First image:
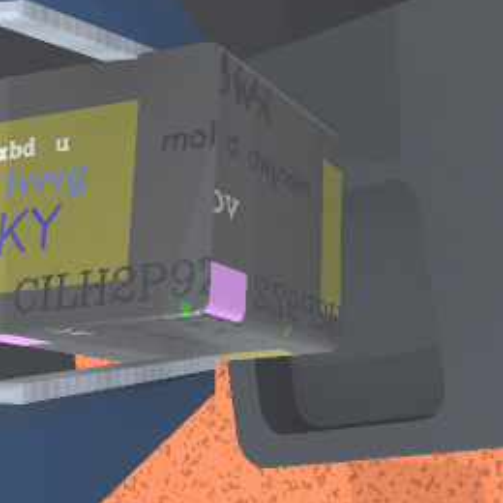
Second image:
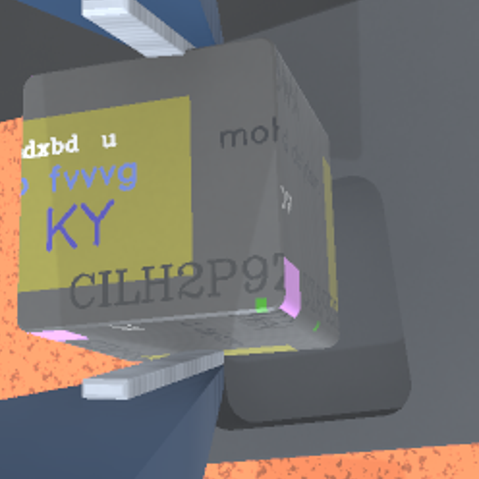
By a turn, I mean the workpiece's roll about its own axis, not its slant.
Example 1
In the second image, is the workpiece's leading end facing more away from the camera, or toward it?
away
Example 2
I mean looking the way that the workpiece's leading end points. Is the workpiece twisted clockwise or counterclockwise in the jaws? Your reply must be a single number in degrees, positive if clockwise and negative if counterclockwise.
-6
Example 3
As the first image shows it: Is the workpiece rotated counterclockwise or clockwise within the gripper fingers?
counterclockwise
